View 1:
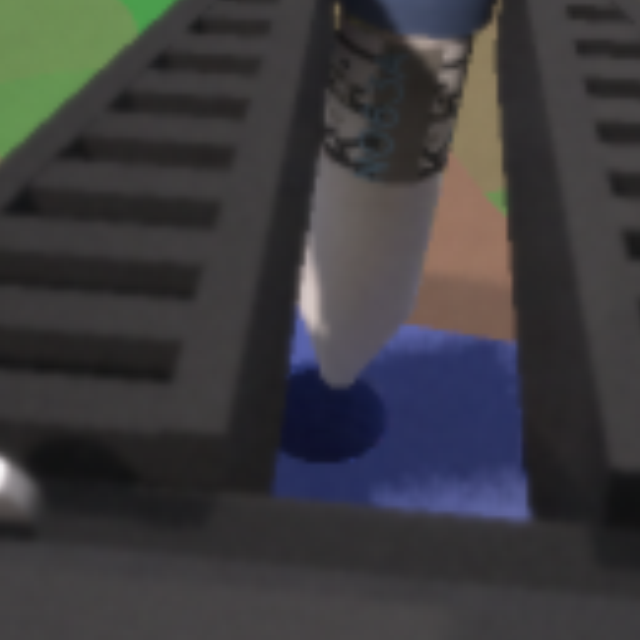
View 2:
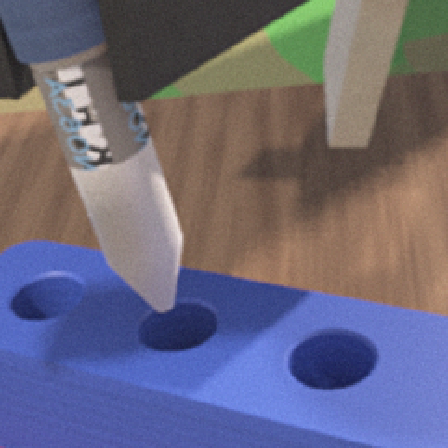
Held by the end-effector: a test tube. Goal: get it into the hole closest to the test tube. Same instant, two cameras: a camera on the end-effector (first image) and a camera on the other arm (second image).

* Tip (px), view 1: [337, 376]
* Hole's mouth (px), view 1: [323, 409]
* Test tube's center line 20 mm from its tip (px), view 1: [366, 230]
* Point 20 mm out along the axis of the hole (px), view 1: [327, 264]
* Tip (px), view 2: [164, 306]
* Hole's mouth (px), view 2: [177, 324]
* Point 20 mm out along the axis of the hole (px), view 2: [158, 227]
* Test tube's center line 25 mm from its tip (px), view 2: [119, 179]
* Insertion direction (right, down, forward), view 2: [0.14, 0.69, 0.71]
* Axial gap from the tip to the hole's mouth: 0.43 cm
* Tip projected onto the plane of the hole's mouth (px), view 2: [168, 325]
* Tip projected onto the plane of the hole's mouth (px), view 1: [336, 406]

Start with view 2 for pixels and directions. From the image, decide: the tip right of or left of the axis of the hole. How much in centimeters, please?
0.16 cm left

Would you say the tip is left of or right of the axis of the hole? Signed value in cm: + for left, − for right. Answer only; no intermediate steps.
0.16

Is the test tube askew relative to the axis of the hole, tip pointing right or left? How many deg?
6.5 deg right

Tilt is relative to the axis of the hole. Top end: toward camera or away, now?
away

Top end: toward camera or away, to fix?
toward

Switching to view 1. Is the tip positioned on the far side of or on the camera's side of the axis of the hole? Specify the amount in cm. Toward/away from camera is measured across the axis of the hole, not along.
0.06 cm to the far side
